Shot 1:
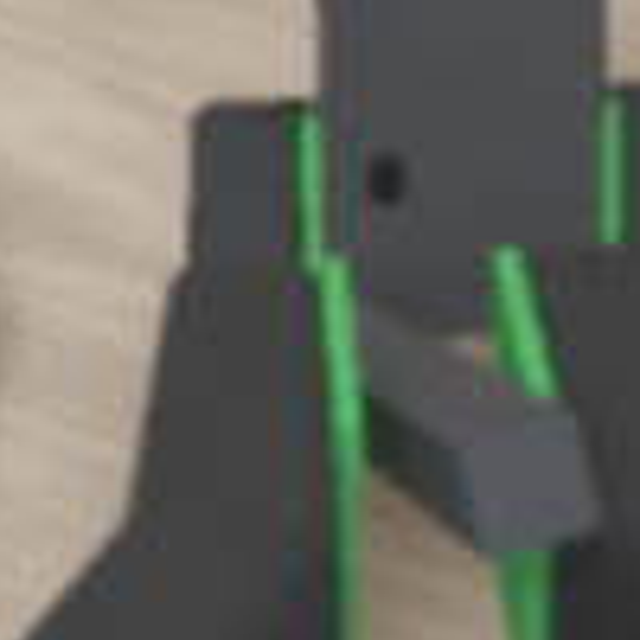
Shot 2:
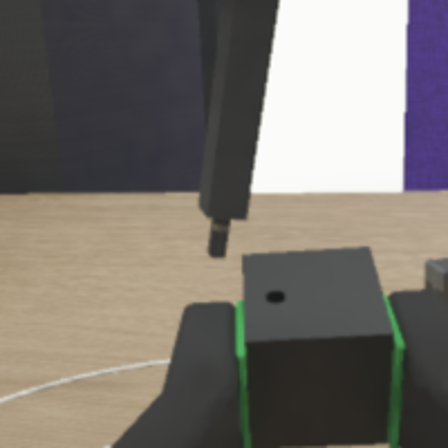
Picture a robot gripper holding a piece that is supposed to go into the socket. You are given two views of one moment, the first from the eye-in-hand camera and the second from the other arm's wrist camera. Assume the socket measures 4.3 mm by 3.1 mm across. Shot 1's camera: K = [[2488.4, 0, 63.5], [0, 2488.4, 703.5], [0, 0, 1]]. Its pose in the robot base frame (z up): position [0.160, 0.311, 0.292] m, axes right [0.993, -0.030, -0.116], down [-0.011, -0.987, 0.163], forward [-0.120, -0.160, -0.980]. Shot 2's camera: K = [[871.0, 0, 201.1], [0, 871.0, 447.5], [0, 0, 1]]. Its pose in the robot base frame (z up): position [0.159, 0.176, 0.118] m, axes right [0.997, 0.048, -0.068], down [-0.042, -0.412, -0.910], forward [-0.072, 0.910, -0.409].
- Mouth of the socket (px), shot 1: x=386, y=181
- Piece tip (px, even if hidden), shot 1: x=274, y=317
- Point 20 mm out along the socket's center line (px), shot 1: x=389, y=239
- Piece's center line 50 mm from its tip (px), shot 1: x=411, y=408
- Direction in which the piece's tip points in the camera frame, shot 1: [-0.09, -0.26, 0.96]
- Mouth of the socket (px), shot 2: x=275, y=296
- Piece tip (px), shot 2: x=216, y=255
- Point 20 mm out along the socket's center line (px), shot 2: x=272, y=182
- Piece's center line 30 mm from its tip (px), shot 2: x=245, y=42
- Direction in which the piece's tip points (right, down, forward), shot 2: [-0.12, 0.85, 0.51]
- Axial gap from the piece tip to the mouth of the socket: 12 mm
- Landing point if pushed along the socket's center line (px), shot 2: x=221, y=324
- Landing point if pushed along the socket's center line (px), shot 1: x=278, y=278
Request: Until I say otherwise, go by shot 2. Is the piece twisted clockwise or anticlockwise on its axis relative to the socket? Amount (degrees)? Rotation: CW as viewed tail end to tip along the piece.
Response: Can't tell exactly from this view: probably between 2° clockwise and 31° anticlockwise. I'd look again from closer, or from another side.
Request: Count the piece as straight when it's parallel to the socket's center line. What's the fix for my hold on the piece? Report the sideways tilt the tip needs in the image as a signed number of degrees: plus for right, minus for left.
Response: 11°
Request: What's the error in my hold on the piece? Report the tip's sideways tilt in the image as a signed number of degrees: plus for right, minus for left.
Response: -11°
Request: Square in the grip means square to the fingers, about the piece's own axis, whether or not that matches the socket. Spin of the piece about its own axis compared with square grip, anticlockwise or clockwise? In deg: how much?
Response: Unclear from this view: somewhere between 8° anticlockwise and 41° anticlockwise. I'd look again from closer, or from another side.
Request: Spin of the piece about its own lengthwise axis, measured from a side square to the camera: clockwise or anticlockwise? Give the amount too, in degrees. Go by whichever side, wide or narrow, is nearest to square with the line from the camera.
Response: Unclear from this view: probably between 6° anticlockwise and 49° anticlockwise. A closer look or another angle would help.
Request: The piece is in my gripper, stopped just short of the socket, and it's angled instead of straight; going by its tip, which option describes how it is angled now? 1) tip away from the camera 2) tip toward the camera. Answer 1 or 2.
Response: 2
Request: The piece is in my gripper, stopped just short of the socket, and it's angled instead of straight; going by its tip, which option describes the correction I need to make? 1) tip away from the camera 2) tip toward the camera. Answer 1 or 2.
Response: 1
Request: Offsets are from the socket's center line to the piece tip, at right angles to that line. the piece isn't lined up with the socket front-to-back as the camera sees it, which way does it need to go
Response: back, away from the camera
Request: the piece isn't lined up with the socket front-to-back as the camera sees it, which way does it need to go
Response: back, away from the camera
